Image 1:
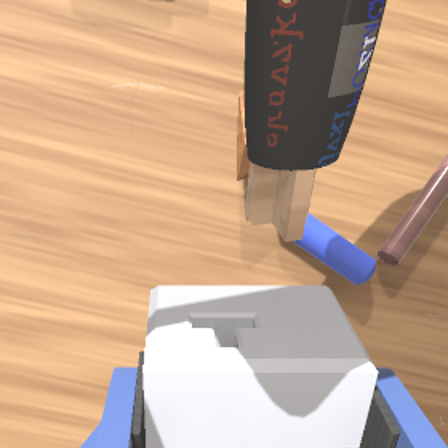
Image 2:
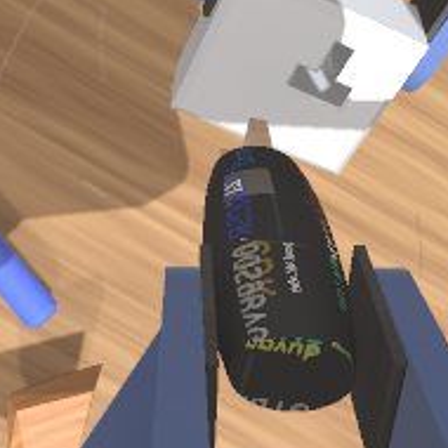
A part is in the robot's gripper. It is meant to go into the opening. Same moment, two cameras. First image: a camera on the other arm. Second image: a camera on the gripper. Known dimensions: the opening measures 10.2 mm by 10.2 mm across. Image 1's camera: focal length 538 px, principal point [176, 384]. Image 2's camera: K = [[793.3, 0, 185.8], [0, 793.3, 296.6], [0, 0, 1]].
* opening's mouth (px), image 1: [225, 329]
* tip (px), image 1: [282, 226]
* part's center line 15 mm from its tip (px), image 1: [297, 128]
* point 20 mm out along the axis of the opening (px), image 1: [232, 200]
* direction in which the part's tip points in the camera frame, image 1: [0.00, 0.70, 0.71]
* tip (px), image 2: [251, 145]
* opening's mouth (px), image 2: [329, 73]
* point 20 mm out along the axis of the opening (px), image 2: [337, 143]
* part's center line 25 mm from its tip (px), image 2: [265, 224]
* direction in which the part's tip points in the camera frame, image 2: [-0.01, -0.58, 0.81]
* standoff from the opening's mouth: 0.0131 m
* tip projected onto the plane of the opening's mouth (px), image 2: [251, 101]
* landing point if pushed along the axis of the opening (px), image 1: [274, 301]

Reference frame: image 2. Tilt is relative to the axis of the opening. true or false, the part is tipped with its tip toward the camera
false

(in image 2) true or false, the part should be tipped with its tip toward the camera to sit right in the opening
true

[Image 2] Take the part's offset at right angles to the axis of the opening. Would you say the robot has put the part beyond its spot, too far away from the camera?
Yes

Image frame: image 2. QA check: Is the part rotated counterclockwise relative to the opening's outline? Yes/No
Yes

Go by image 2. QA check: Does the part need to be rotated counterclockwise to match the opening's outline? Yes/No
No

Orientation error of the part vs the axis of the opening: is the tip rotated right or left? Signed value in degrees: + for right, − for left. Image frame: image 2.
-5.7

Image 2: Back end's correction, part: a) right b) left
b
